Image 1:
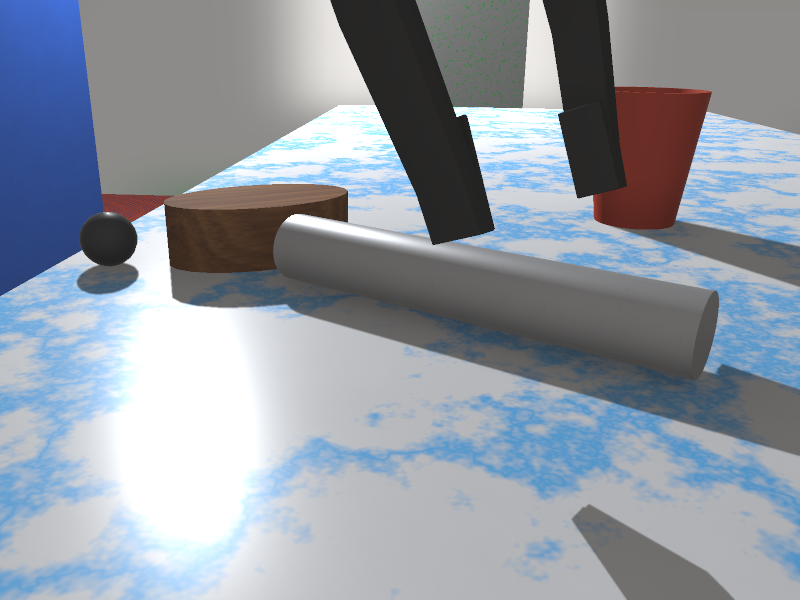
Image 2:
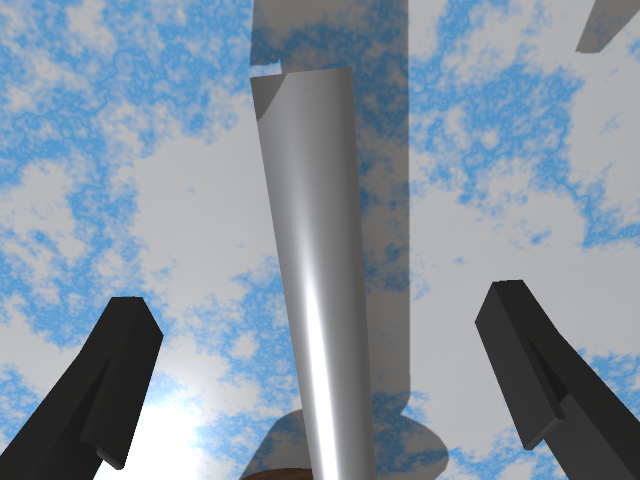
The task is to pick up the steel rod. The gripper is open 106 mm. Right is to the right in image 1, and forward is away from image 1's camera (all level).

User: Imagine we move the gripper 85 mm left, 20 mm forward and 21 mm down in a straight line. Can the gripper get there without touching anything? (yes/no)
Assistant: yes
